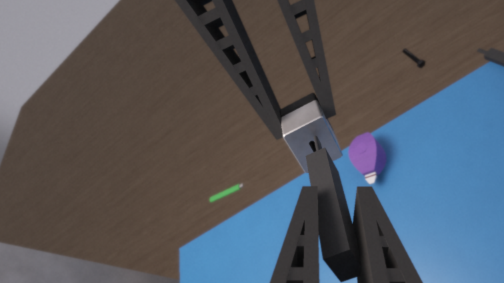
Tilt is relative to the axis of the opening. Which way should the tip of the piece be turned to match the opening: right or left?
Left
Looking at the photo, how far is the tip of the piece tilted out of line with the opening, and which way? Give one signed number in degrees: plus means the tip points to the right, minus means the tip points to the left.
2°
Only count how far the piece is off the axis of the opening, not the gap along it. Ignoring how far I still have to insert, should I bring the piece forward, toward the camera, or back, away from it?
I should bring it back.
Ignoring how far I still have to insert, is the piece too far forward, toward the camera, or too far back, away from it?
It's too far forward.
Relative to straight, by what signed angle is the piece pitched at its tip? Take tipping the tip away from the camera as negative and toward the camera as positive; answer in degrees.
+5°
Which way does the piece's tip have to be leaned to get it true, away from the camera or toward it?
Away
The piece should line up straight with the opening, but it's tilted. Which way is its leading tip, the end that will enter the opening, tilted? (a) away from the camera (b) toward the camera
b
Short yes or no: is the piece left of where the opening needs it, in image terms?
No
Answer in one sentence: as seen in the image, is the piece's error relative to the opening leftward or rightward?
Its error is rightward.
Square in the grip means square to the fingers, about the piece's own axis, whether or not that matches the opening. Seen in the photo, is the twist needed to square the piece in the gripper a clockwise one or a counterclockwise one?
It's a clockwise twist.
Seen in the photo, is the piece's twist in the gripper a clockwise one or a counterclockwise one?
It's a counterclockwise twist.
